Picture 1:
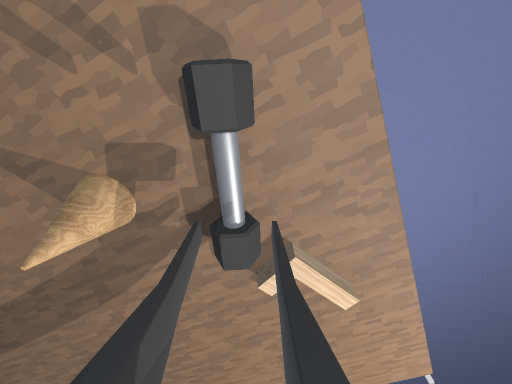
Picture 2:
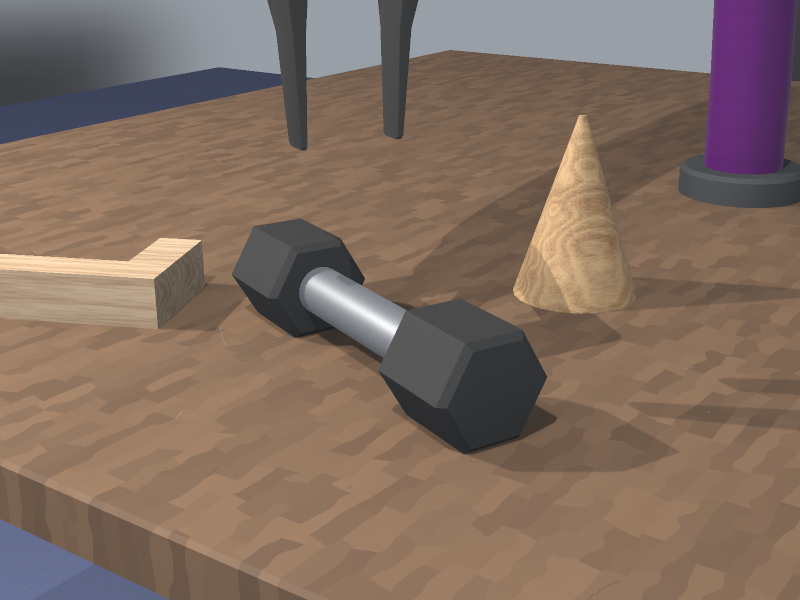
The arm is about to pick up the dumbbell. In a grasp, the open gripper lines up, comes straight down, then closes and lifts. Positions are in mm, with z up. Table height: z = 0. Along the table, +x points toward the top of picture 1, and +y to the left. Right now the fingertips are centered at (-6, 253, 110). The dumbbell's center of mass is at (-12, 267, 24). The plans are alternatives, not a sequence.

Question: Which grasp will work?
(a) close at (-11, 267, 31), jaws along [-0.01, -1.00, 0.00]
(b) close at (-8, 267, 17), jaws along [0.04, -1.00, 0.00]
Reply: (b)

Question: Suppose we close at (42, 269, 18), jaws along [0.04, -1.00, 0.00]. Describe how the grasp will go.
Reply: A finger hits the dumbbell on the way in.

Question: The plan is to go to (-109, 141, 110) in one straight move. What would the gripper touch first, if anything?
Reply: Nothing
